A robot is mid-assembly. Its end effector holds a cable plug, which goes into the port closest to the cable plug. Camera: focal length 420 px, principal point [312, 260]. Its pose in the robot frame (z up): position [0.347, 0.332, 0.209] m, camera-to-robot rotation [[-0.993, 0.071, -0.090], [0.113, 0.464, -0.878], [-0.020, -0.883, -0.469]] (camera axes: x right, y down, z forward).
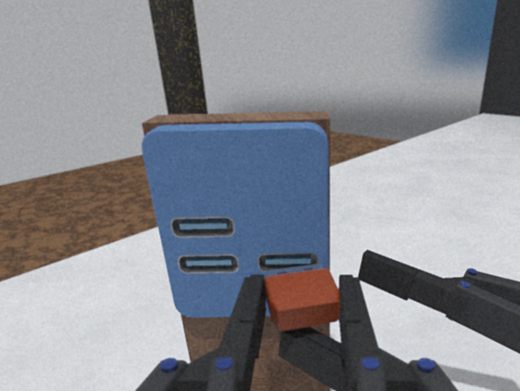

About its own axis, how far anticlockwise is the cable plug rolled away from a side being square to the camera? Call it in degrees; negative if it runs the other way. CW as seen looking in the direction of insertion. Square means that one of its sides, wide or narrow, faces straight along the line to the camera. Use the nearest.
-15

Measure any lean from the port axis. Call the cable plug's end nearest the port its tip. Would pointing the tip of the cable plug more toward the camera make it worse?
Yes

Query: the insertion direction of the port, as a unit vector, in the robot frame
[-0.11, -0.99, 0.00]

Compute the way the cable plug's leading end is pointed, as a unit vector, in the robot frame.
[0.13, -0.98, 0.14]

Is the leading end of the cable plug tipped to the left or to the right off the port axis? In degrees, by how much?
15° left

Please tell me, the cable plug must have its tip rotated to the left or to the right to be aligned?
To the right.
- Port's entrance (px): [288, 262]
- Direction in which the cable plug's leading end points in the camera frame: [-0.24, -0.57, 0.79]
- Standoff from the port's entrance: 0.008 m
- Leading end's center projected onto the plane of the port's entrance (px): [294, 264]
